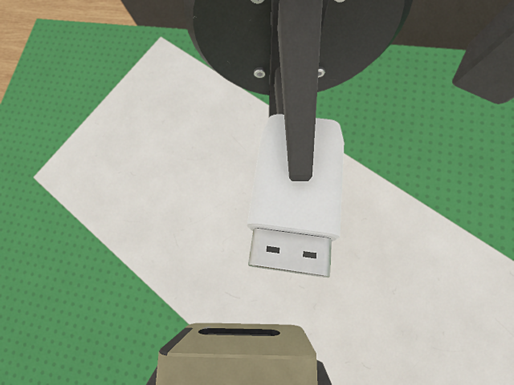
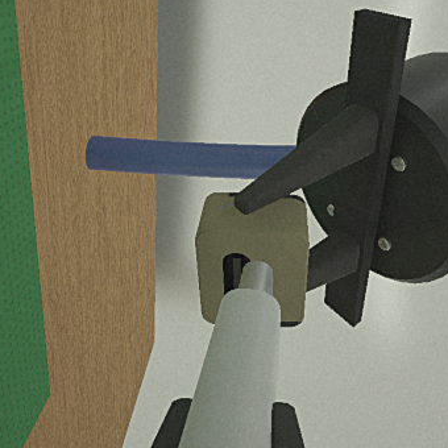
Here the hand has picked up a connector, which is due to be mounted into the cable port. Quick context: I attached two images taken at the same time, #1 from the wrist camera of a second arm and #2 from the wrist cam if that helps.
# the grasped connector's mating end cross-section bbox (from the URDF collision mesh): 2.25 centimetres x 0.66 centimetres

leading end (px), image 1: (288, 271)
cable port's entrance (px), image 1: (239, 331)
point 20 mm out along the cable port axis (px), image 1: (241, 259)
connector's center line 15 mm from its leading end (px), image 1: (293, 218)
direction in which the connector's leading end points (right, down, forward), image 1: [-0.14, 0.94, -0.32]
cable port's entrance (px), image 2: (237, 284)
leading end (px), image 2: (257, 302)
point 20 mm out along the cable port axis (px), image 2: (229, 352)
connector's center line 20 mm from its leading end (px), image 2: (242, 382)
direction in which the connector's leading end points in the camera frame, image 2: [0.12, -0.36, 0.93]
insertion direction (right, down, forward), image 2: [0.04, -0.48, 0.88]
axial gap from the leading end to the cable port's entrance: 17 mm
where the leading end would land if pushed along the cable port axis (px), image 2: (261, 248)
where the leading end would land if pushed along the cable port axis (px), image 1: (289, 339)

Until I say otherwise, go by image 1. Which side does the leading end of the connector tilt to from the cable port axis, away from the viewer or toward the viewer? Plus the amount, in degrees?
5° toward

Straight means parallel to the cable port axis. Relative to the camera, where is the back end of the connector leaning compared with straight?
Away from the camera

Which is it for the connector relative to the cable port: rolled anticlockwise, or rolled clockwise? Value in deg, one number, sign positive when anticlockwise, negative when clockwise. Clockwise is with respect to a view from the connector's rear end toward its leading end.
0

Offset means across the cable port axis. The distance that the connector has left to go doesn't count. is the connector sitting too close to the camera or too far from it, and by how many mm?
too close to the camera, 7 mm

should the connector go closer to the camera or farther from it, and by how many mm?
farther from the camera, 7 mm

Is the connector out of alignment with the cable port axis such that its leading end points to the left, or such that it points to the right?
left

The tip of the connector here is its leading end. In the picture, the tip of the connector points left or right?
left

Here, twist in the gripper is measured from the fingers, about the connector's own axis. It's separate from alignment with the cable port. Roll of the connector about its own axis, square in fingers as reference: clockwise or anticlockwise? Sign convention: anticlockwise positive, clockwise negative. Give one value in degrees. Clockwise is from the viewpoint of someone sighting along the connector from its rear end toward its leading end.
0

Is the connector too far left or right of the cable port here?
right

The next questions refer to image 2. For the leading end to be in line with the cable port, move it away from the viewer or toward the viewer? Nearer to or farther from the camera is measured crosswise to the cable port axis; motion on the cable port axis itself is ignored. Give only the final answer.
away
